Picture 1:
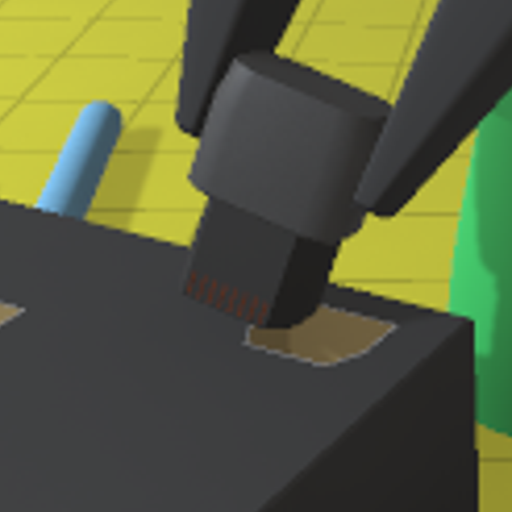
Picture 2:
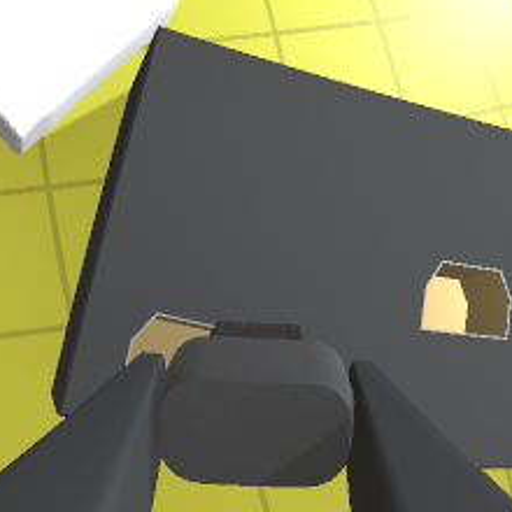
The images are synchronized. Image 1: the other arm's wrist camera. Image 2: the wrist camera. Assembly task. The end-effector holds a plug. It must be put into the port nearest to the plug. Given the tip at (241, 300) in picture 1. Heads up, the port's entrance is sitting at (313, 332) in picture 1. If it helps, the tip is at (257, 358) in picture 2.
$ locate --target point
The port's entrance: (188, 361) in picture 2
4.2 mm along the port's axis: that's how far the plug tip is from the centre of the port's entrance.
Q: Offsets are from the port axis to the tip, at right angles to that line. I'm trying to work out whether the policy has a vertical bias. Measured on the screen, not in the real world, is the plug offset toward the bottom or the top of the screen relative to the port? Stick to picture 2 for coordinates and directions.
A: Top

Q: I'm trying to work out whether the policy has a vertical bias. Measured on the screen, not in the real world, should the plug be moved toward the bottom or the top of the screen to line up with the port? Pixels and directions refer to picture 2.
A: Bottom

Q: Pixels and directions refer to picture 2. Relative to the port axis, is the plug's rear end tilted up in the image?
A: no

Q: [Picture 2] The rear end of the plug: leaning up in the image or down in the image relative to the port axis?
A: down
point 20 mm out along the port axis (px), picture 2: (219, 368)
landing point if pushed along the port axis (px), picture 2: (249, 357)

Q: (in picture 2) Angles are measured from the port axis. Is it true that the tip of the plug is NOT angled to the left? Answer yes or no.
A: yes

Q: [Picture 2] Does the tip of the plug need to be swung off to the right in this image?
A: No.
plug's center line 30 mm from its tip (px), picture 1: (308, 110)
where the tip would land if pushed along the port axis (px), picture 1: (244, 325)
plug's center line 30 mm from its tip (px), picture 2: (254, 424)
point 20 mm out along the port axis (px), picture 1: (303, 208)

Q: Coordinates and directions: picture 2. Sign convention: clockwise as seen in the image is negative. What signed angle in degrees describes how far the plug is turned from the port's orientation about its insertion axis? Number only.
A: 11

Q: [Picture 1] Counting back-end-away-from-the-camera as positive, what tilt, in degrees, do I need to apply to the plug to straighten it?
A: -5 degrees

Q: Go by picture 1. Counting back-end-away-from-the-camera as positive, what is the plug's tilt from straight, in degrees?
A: 5 degrees
